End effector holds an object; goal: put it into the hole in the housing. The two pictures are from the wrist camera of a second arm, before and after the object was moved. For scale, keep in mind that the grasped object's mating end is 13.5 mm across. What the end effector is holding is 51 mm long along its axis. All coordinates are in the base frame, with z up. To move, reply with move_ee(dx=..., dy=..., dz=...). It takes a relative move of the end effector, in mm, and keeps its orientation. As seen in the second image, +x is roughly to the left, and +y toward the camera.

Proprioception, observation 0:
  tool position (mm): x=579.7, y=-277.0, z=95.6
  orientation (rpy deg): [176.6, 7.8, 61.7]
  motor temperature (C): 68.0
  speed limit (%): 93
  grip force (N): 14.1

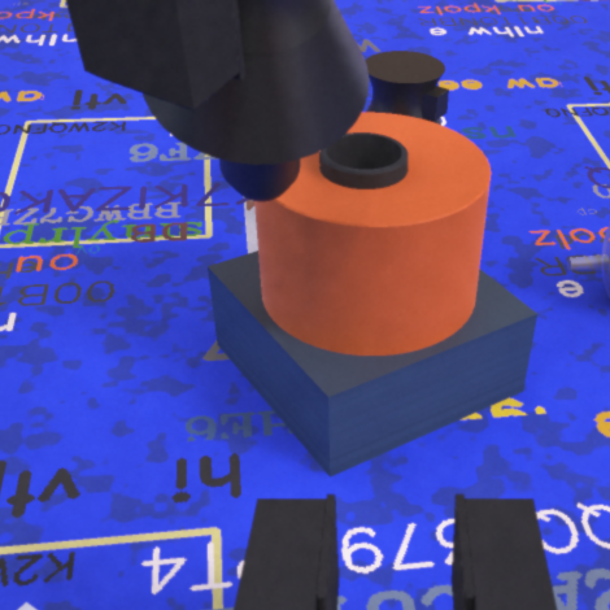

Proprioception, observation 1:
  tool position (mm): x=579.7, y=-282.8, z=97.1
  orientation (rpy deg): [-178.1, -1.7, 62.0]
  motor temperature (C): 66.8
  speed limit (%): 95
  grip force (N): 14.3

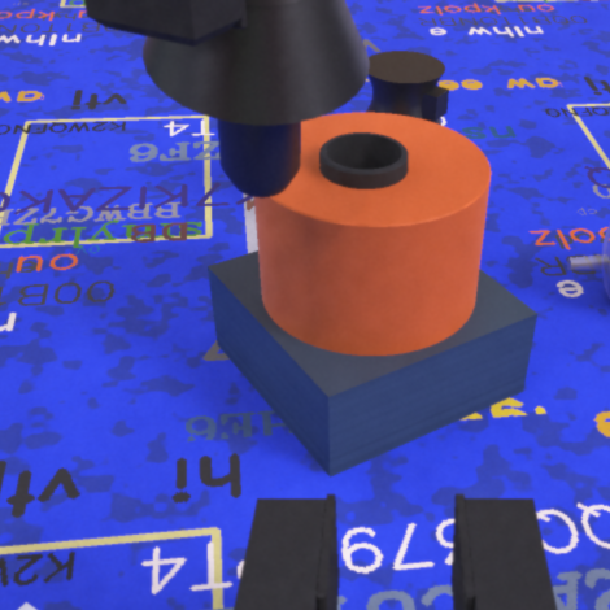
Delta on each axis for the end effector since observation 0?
x=0.0, y=-5.8, z=1.5
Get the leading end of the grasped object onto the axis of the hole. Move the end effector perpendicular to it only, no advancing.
move_ee(dx=-17.4, dy=-28.9, dz=0.0)
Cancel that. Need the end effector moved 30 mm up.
move_ee(dx=0.0, dy=0.0, dz=30.0)
